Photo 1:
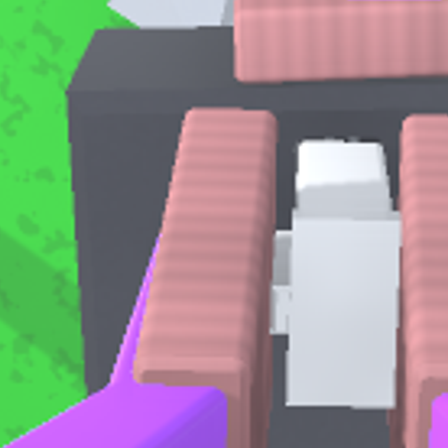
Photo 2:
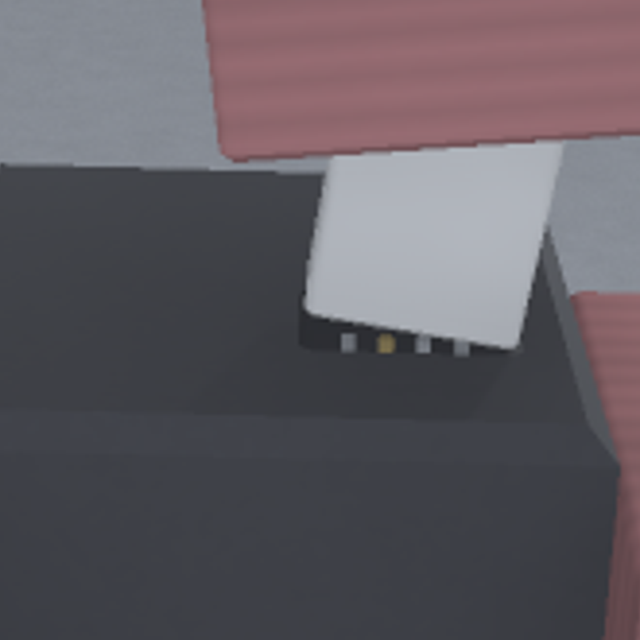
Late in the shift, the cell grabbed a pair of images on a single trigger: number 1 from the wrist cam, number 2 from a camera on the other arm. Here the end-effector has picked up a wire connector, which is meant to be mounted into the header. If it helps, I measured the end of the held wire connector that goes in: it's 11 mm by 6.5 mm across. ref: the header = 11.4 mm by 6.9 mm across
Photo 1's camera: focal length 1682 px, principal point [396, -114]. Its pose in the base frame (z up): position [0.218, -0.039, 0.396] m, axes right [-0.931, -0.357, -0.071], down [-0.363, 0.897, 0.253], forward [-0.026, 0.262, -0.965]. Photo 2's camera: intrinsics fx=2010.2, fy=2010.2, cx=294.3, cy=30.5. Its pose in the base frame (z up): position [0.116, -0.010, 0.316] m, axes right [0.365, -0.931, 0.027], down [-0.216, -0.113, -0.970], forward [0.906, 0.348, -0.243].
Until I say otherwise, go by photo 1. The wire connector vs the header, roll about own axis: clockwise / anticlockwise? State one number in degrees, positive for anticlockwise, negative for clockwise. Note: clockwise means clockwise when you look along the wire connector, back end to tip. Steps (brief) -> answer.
Across its tip, its midline runs from [296, 209] to [380, 211]
Matched to the header, that would run from [296, 211] to [380, 208]
So it's rolled about 3° clockwise
Answer: -3
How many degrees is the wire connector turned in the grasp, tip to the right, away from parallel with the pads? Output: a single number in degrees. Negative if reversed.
-1
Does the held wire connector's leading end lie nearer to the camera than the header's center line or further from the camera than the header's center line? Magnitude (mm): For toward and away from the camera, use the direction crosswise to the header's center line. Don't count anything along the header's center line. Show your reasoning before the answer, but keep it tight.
Photo 1: tip at [338, 210], header at [340, 206]
Photo 2: tip at [410, 305], header at [407, 321]
Let g be the gap along the axis, d the offset away from photo 1's camera, and s the offset to the right in photo 1
s ≈ -0.1 mm
In photo 1 it looks 0.3 mm out along the axis: 0.42 g + 0.91 d = 0.3
In photo 2 it looks 0.9 mm out along the axis: 0.89 g - 0.01 d - 0.45 s = 0.9
Solving: g = 1.0 mm, d = -0.1 mm
Answer: Nearer, 0.1 mm
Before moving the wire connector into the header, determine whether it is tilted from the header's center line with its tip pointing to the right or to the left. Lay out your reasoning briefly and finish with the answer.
Tip at [338, 210]
20 mm back along its center line: [343, 305]
If it were straight, that would be at [332, 342]
The difference has a component of 9.0 px to the right
At about 15.26 px/mm, that's 9.0 / 15.26 = 0.6 mm
Its back end leans asin(0.6 / 20) = 2° that way, so its tip points to the left
Answer: Left
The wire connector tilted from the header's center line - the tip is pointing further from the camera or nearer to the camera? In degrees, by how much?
Further, 8 deg
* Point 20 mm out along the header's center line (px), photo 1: [334, 336]
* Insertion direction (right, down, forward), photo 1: [-0.01, -0.25, 0.97]
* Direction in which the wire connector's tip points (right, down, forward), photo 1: [-0.05, -0.12, 0.99]
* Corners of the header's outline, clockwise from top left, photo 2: [298, 289], [509, 295], [524, 356], [298, 350]
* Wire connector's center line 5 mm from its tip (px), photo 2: [428, 219]
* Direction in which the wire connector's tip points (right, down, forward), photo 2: [-0.16, 0.92, 0.35]
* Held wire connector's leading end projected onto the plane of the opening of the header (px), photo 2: [409, 320]
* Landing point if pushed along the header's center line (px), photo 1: [339, 205]
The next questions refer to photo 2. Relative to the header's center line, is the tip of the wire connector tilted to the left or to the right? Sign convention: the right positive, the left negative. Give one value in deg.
-8
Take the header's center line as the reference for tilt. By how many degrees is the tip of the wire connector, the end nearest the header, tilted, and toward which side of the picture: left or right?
8° to the left
